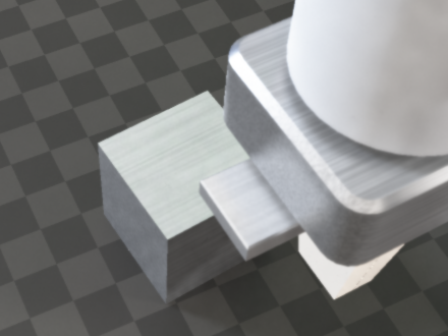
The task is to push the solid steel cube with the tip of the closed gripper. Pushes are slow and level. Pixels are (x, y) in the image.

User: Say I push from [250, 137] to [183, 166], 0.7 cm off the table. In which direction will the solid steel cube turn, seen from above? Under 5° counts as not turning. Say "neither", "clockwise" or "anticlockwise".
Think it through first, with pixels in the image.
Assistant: In the image, it goes mostly left.
The center of mass is at [186, 197]. Projected to the push's height, it's at [185, 220].
The push's line passes above the center of mass.
Pushing left, above the center of mass, turns it counterclockwise.
Answer: anticlockwise
